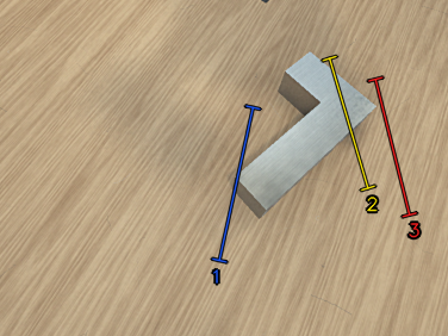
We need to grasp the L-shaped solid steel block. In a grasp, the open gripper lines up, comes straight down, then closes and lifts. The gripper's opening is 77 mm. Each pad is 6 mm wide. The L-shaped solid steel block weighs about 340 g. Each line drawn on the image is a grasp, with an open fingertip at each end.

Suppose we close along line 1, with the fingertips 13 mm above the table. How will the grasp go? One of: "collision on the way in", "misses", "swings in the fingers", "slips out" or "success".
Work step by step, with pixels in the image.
Open fingertips: (219, 260) and (253, 107)
Way in: clear.
The fingers overlap it by 8 mm from their tips.
They meet a corner or a slope.
That's too steep for friction to hold.
Answer: slips out
